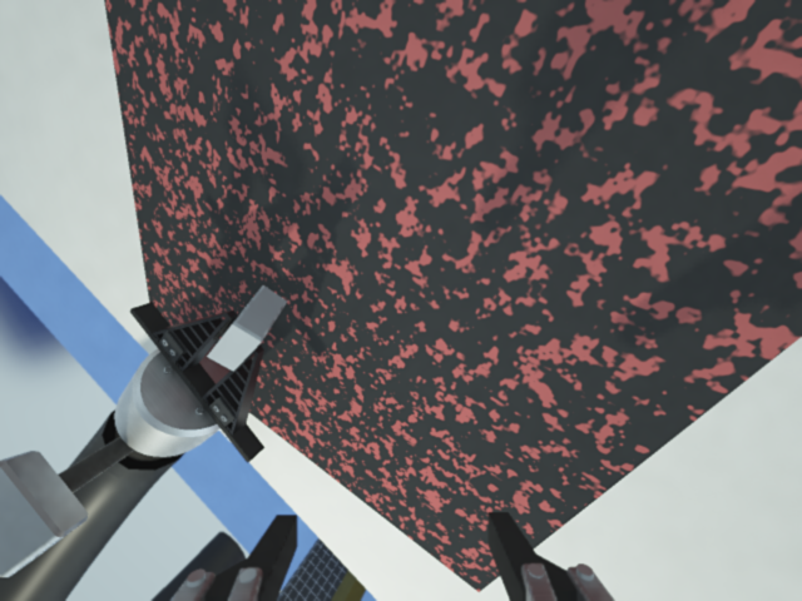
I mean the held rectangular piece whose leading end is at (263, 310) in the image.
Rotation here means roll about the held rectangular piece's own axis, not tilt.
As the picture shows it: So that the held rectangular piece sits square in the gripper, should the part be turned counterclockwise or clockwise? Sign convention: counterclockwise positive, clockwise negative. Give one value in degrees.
-24

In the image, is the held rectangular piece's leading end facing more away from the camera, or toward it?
Toward
